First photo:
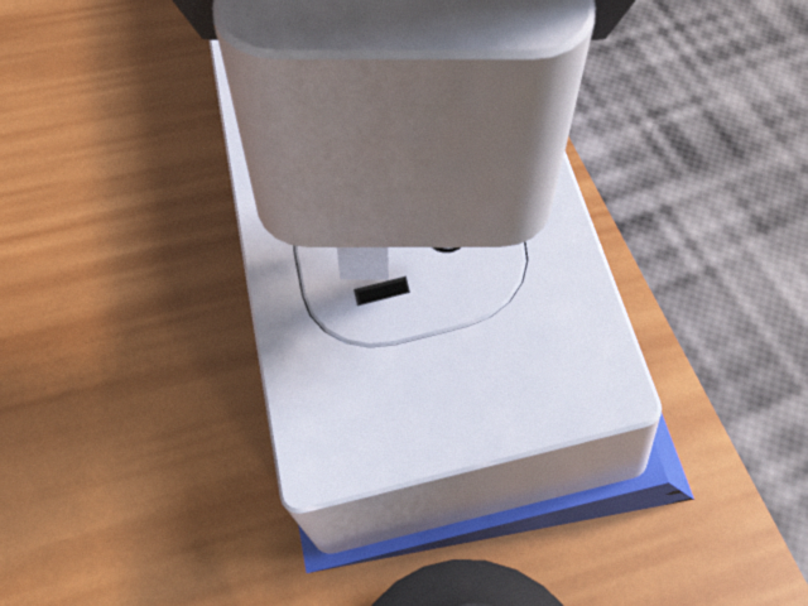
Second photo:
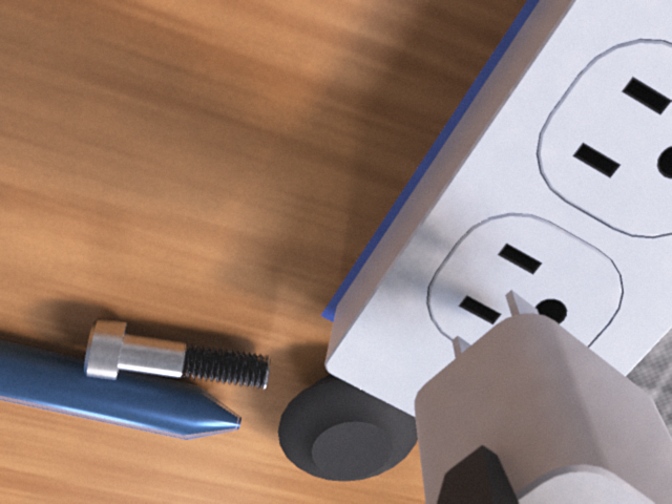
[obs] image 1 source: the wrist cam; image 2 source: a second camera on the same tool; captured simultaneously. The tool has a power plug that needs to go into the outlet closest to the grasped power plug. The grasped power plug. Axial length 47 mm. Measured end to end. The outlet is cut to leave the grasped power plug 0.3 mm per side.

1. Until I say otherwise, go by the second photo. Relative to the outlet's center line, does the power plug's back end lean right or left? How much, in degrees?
right, 5.2 degrees
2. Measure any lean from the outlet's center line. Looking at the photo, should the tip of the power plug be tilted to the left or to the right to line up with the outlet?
To the right.
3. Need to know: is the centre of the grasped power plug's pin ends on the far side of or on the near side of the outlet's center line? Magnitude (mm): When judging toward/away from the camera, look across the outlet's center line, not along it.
far side, 2.7 mm
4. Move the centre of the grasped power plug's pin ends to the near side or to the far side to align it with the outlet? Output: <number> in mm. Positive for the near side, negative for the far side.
2.7
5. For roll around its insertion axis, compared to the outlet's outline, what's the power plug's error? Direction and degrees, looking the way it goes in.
Clockwise 12.1°
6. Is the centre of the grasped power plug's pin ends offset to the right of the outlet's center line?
no
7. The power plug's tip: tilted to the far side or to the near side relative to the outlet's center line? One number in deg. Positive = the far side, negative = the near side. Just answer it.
-5.3
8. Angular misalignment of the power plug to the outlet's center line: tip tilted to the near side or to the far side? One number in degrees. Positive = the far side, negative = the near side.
-5.3
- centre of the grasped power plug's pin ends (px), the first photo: (403, 235)
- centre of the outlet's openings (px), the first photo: (407, 245)
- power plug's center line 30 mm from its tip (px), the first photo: (403, 78)
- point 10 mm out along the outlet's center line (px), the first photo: (398, 205)
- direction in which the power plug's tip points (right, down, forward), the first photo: [0.00, 0.50, 0.87]
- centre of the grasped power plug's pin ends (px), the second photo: (513, 339)
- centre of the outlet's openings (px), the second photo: (523, 298)
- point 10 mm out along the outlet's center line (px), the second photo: (528, 328)
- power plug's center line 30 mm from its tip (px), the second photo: (552, 468)
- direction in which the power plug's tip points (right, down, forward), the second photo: [0.00, -0.53, 0.85]
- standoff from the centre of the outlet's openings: 8.6 mm
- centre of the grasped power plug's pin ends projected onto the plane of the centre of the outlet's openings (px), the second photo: (509, 312)
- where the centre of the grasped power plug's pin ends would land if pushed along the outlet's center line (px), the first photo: (411, 268)
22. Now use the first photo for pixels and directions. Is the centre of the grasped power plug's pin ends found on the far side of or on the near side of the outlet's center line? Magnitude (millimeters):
near side, 3.9 mm
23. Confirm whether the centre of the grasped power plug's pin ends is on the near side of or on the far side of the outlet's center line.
near side
